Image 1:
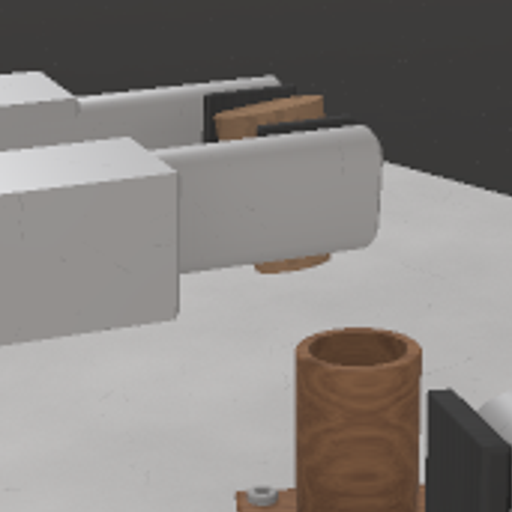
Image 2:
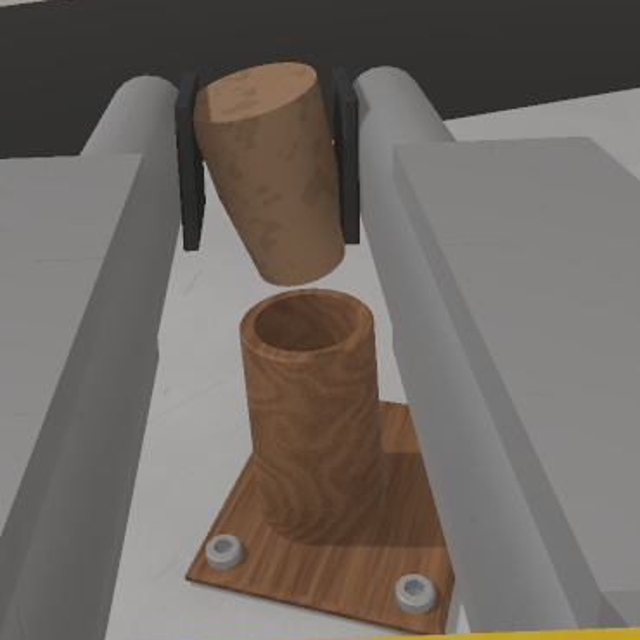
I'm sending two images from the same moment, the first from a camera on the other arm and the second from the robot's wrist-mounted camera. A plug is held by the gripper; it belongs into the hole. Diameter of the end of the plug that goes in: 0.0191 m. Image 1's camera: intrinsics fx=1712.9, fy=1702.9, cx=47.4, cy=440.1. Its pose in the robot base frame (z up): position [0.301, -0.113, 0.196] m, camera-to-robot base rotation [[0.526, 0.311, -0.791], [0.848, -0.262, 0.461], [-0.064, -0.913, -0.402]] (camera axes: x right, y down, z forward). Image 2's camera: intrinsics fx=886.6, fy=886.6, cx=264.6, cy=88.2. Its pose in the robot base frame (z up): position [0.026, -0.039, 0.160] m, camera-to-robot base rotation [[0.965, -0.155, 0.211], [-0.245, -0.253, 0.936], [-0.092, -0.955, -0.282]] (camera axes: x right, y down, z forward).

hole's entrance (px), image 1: (357, 348)
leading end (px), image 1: (293, 264)
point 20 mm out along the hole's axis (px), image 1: (358, 251)
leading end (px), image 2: (301, 259)
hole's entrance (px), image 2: (306, 321)
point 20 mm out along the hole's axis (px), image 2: (297, 221)
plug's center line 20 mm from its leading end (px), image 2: (269, 151)
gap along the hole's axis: 20 mm
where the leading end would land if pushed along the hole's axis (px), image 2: (311, 365)
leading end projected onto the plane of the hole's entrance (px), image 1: (293, 360)

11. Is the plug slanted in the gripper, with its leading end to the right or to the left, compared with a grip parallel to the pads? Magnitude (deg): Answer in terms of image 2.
13 degrees right

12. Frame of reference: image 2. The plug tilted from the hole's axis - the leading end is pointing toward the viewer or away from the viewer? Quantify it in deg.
5 degrees away

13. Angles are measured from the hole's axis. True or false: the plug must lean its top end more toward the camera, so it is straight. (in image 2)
False

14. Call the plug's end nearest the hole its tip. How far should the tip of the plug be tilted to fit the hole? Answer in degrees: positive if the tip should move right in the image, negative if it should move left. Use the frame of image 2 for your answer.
-10°

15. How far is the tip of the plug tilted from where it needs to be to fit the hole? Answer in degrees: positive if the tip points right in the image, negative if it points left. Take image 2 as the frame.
+10°

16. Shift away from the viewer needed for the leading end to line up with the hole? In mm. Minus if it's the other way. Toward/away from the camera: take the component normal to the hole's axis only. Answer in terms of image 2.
14

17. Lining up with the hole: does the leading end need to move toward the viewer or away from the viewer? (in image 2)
away

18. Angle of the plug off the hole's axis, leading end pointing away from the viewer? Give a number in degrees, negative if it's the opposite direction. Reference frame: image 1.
-7

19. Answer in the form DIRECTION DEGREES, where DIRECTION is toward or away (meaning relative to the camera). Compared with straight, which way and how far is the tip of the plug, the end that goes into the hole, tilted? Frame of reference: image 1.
toward 7
